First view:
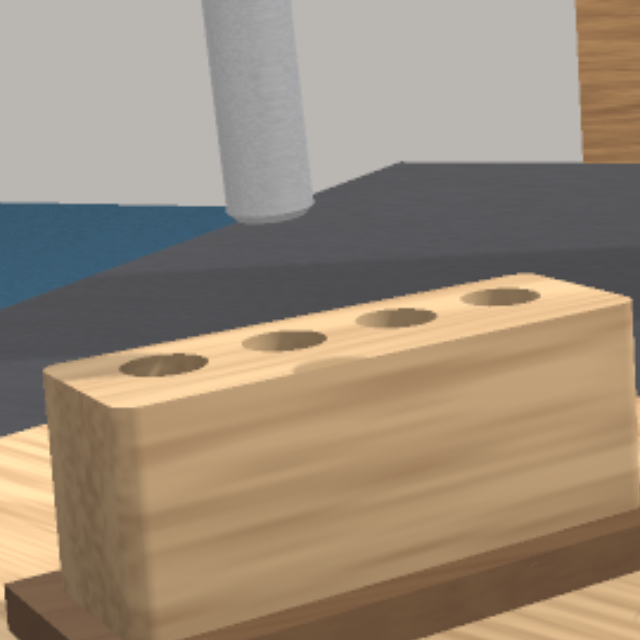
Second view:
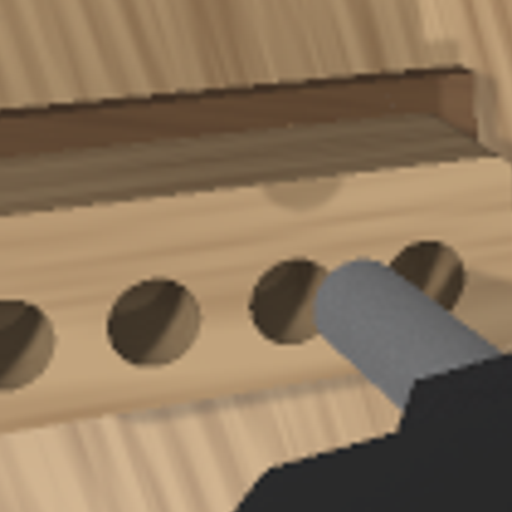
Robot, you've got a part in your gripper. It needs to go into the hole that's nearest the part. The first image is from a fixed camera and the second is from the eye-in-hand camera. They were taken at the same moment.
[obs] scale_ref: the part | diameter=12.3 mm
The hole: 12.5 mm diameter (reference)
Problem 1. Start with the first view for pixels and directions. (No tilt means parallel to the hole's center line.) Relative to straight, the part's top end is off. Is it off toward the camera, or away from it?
toward
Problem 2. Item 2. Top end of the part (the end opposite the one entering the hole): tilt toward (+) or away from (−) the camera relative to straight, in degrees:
2.0°
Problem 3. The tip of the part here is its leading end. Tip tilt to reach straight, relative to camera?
2.0° toward the camera.
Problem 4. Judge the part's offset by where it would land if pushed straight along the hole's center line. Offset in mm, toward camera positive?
6.5 mm
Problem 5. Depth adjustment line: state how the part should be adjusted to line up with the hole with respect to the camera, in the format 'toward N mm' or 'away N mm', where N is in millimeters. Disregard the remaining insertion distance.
away 6.5 mm
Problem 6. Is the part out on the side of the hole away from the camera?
No
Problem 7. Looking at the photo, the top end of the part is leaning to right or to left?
left
